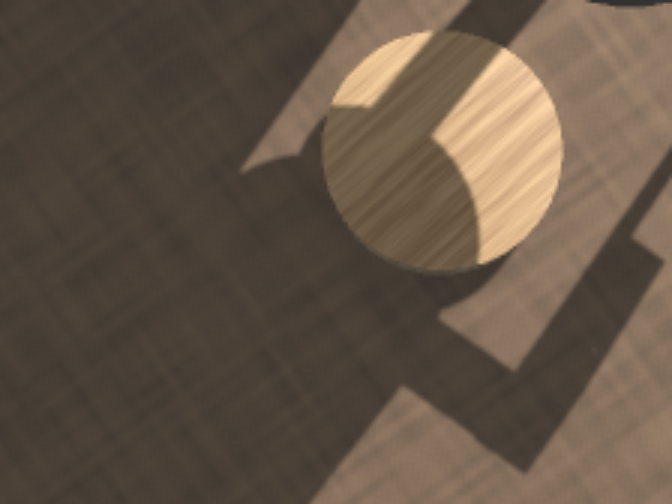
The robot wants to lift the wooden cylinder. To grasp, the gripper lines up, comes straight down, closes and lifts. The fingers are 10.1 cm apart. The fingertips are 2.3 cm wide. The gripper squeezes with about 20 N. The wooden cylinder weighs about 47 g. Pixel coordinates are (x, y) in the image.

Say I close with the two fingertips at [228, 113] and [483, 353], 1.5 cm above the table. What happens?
It slips out as the fingers close.
